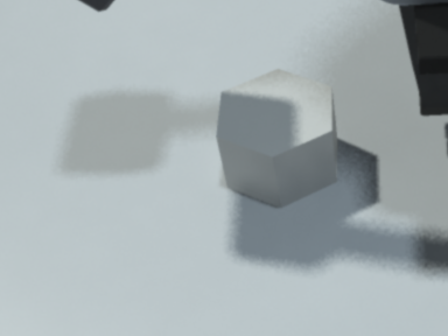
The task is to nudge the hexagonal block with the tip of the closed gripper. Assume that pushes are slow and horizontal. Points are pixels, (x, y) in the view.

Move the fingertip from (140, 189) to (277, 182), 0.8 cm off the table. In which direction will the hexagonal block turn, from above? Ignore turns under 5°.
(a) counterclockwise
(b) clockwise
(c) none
a
